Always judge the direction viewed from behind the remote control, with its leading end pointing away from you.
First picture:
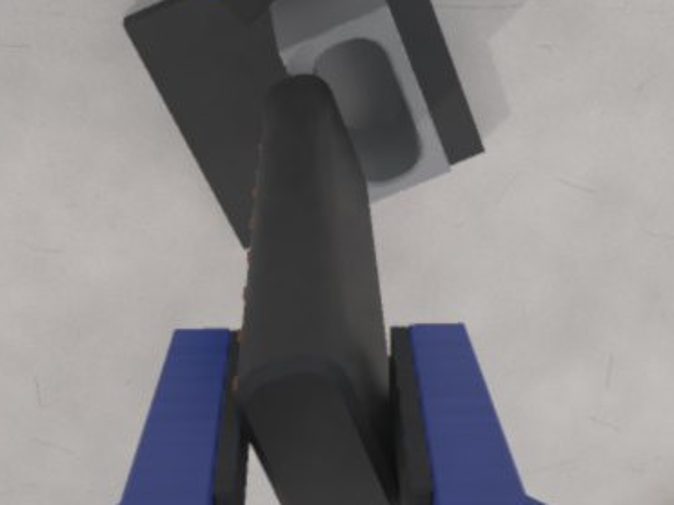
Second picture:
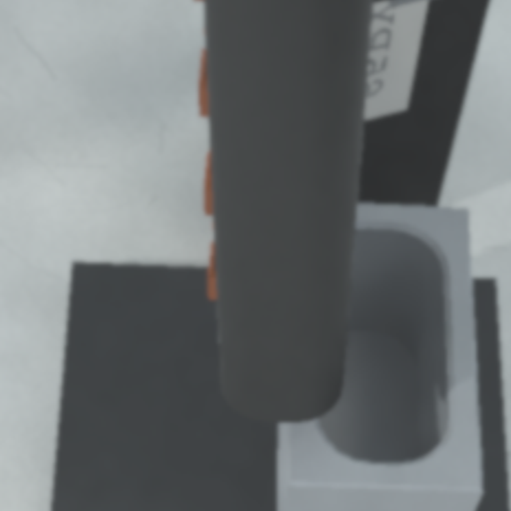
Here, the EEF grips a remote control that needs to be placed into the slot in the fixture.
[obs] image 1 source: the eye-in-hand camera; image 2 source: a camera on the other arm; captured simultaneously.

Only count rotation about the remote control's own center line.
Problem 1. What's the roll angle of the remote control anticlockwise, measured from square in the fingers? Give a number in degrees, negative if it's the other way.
20
